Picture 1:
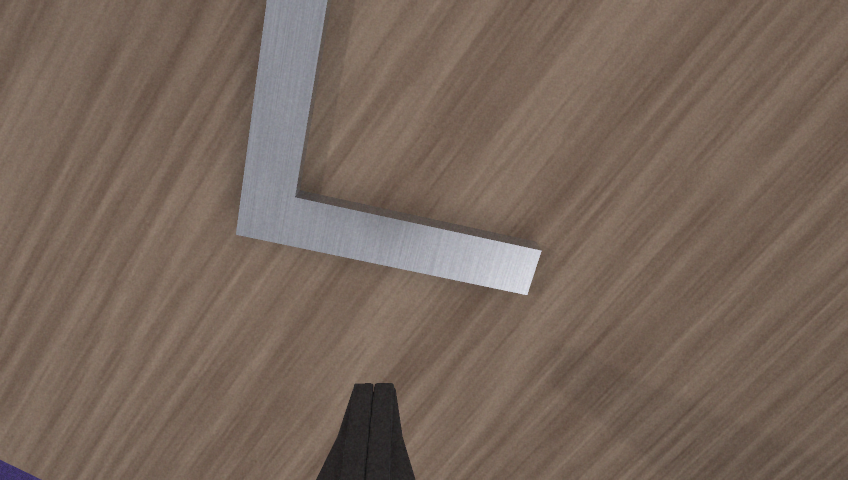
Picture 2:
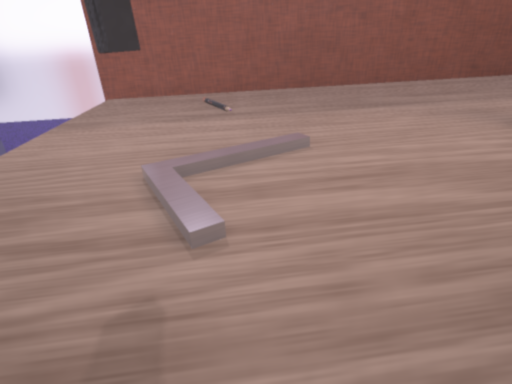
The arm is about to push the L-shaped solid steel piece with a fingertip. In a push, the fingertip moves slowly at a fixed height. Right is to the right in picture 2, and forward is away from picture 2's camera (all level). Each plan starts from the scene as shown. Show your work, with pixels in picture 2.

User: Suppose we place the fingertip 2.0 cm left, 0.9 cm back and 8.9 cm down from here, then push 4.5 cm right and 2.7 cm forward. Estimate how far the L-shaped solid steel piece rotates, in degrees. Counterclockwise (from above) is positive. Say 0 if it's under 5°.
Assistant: Center of mass: (217, 168)
Path: (115, 209) to (194, 188)
Looking along the push, its line passes 2.7 cm right of the center of mass.
Pushing on the right turns it counterclockwise.
Answer: 10

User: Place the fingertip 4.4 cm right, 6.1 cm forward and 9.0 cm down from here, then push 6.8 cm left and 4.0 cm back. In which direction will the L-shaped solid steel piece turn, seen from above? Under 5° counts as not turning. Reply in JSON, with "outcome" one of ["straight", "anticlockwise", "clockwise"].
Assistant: Center of mass: (217, 168)
Path: (227, 165) to (128, 189)
Looking along the push, its line passes 0.1 cm right of the center of mass.
That leaves almost no lever to turn it.
Answer: {"outcome": "straight"}
